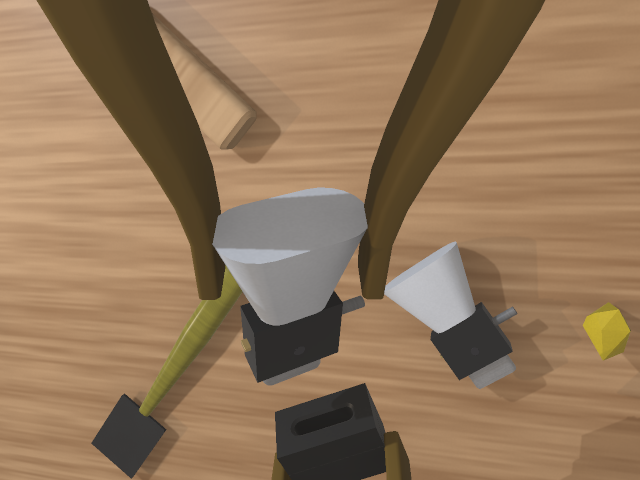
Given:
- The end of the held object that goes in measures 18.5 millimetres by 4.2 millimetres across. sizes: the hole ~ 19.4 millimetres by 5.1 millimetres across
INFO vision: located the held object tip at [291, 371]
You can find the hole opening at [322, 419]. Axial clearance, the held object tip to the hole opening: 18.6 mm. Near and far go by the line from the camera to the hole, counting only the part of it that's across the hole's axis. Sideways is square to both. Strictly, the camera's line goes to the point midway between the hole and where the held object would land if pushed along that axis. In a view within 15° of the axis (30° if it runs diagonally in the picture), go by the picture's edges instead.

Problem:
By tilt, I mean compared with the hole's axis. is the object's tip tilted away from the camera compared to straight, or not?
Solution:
yes
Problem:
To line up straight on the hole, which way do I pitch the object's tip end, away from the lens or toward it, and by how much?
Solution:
Toward the lens, 13°
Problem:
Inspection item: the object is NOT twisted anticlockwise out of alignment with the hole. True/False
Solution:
False
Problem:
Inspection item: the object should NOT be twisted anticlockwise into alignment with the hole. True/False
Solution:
True
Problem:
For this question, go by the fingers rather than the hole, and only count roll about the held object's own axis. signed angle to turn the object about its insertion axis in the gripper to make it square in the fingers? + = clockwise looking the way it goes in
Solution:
+24°
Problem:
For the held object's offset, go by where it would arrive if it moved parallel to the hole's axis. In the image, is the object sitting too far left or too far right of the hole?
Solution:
Left
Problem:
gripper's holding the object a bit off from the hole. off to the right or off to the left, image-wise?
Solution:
to the left
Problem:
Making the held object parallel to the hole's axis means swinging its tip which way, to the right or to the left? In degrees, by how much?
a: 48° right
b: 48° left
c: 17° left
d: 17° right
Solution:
d
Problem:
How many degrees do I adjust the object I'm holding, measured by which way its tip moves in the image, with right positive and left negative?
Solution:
17°
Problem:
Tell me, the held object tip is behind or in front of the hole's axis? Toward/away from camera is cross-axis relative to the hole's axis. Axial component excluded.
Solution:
Behind
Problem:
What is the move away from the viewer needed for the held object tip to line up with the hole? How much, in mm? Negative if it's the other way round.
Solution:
-5.8
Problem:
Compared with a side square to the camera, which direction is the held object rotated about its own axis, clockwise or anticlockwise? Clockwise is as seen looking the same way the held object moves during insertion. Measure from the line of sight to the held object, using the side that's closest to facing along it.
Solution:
Anticlockwise
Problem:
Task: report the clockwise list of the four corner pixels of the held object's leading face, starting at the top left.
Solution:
[262, 376], [314, 356], [320, 366], [267, 387]
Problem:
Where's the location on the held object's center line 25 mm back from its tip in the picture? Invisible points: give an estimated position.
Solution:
[292, 315]
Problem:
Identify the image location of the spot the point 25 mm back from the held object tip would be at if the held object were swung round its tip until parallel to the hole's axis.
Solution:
[259, 313]
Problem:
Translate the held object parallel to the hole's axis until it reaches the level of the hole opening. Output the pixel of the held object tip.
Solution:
[312, 408]
